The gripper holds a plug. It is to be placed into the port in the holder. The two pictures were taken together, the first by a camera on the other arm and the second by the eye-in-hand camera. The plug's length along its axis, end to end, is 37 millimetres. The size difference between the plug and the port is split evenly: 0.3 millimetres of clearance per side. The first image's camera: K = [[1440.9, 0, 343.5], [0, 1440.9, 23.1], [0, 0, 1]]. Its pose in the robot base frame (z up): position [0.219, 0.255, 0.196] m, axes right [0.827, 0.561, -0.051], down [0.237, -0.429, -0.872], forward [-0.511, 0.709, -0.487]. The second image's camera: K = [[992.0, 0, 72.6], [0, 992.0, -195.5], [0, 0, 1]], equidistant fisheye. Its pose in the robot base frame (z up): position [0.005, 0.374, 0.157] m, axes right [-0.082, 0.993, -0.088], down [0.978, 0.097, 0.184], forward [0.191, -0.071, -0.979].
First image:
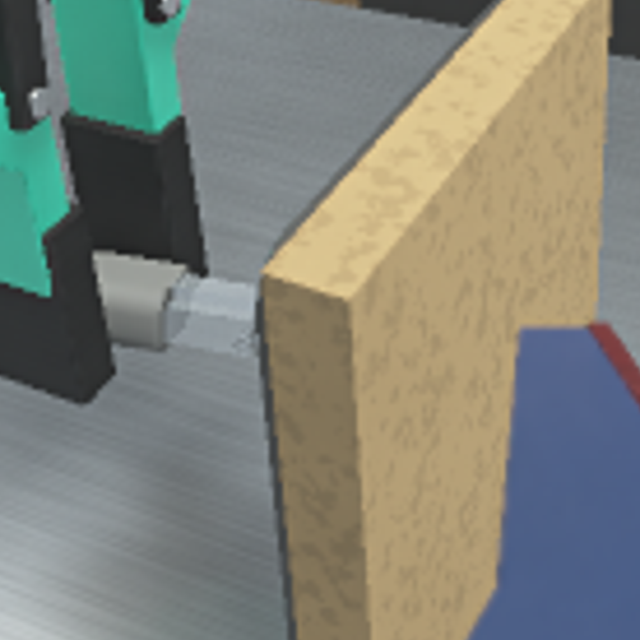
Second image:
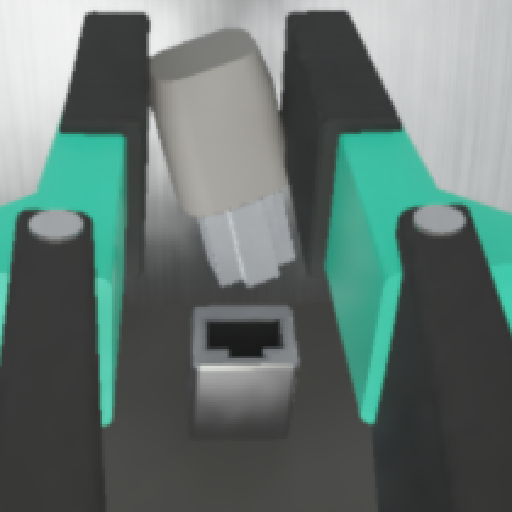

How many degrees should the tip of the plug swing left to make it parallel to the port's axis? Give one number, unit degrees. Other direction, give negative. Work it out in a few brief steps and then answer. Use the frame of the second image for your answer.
Tip at (252, 261)
30 mm back along its center line: (212, 98)
If it were straight, that would be at (264, 88)
The difference has a component of 51.0 px left
At about 7.28 px/mm, that's 51.0 / 7.28 = 7.0 mm
Its rear end leans asin(7.0 / 30) = 13° that way, so its tip points right
So: 13
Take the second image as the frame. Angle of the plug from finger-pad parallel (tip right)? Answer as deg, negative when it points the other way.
14
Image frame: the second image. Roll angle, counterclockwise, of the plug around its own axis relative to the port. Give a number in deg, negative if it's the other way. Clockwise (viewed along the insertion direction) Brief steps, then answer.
Across its tip, its midline runs from (215, 275) to (287, 248)
Matched to the port, that would run from (214, 269) to (289, 254)
So it's rolled about 15° counterclockwise
So: 15
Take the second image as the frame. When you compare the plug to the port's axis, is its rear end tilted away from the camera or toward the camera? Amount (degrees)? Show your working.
If it were straight, the plug would be seen about 53° from end-on
It's seen about 50° from end-on
Its rear end leans 53 - 50 = 3° toward the camera, so its tip points away from the camera
So: toward, 3°
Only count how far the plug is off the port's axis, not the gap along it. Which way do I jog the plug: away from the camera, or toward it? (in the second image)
away
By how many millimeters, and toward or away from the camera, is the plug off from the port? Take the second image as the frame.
1.9 mm toward the camera.
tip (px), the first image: (260, 323)
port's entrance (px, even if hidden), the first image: (347, 360)
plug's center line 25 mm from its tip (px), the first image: (121, 299)
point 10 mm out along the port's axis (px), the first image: (294, 343)
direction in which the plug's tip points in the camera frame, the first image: [0.97, 0.12, -0.22]
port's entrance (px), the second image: (244, 334)
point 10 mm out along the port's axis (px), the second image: (248, 287)
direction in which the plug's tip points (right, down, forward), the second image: [0.26, 0.95, 0.20]
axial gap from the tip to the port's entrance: 16.6 mm
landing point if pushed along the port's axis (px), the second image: (244, 342)
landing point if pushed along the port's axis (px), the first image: (346, 352)
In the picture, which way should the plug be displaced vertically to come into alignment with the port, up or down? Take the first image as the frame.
Down
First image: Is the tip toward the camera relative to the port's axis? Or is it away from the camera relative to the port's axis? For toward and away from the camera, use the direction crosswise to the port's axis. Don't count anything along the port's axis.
toward
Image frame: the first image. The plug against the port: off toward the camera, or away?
toward the camera
